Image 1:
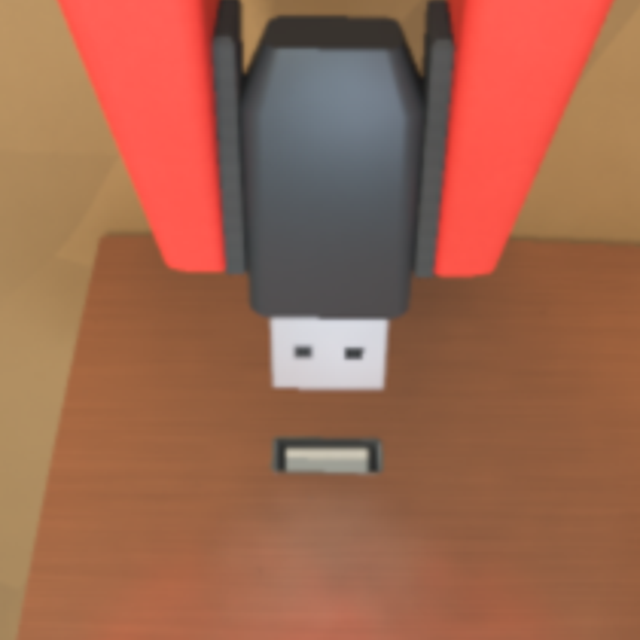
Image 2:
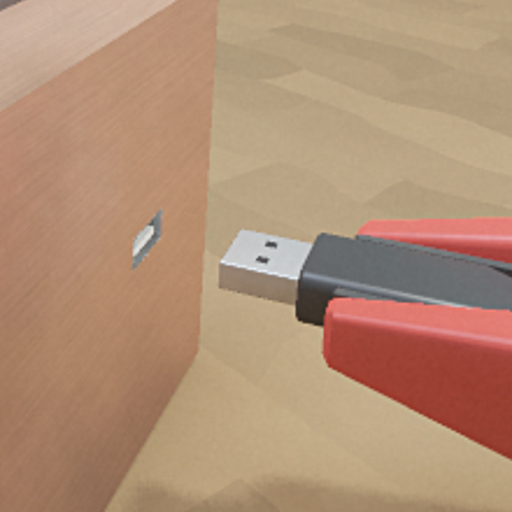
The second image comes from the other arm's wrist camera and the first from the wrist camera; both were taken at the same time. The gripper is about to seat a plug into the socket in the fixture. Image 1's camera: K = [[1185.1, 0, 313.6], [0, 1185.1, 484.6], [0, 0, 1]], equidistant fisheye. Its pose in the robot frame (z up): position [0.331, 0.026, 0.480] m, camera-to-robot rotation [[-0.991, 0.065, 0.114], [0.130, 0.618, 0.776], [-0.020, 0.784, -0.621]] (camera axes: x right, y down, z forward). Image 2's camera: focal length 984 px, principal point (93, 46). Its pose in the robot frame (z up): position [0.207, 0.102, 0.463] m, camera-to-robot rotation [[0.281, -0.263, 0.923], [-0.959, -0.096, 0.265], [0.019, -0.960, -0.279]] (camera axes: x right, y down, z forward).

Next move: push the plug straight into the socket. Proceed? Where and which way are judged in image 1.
Yes. It's lined up and straight, so slide it straight in.
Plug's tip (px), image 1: (328, 374)
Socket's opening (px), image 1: (327, 455)
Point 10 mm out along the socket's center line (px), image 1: (327, 397)
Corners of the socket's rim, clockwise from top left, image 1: (274, 438), (380, 439), (380, 472), (272, 471)
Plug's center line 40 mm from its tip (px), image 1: (333, 55)
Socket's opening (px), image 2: (147, 238)
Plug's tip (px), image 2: (229, 257)
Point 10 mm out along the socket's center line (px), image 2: (208, 251)
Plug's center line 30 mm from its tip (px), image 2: (434, 302)
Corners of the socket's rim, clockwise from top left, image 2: (161, 208), (160, 236), (132, 270), (133, 241)
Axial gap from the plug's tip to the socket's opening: 13.5 mm
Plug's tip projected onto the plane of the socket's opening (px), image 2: (147, 239)
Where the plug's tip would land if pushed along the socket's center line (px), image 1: (327, 454)
